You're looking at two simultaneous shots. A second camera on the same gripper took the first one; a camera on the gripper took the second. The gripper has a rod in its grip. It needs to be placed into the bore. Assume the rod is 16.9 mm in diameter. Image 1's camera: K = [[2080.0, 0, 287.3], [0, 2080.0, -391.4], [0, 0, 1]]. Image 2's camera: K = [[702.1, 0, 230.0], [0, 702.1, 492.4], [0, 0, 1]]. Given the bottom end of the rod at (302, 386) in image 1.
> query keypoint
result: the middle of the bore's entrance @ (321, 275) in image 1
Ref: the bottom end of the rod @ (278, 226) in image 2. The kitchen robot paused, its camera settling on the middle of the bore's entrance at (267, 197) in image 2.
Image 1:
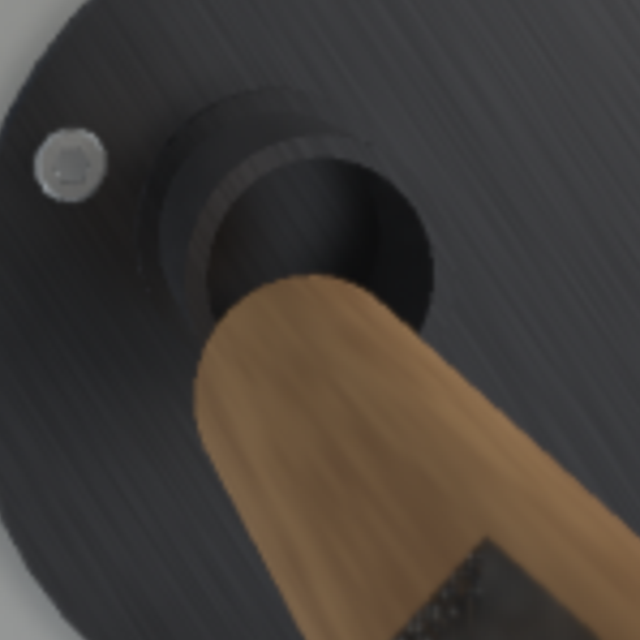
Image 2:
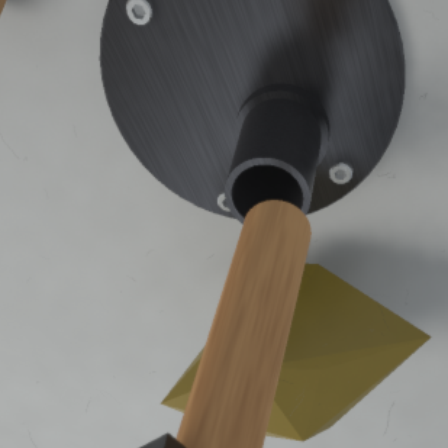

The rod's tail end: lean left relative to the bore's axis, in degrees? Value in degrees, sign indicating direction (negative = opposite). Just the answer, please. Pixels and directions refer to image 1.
-2

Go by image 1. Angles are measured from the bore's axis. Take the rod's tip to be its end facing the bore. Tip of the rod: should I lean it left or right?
Right.

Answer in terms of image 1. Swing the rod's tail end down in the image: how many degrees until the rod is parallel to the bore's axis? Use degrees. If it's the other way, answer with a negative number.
-2

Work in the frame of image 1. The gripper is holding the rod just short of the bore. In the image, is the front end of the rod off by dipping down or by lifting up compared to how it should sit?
up

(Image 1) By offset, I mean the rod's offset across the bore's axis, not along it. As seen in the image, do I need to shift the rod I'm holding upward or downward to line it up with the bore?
upward

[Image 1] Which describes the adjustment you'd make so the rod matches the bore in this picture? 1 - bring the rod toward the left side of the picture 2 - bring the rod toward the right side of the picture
2
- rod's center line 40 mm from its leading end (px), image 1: (434, 558)
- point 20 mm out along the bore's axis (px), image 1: (364, 317)
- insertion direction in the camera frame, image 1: [-0.14, 0.16, 0.98]
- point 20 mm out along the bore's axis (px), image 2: (255, 248)
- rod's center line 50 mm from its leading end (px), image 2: (238, 375)
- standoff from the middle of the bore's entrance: 16 mm
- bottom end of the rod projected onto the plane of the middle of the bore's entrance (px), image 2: (287, 184)
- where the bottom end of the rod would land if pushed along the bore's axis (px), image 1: (272, 345)

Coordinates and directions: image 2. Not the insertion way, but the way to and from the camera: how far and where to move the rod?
5 mm farther from the camera

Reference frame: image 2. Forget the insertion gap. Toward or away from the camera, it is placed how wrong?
Too much toward the camera

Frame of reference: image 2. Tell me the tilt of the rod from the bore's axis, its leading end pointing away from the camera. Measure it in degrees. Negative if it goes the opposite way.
+2
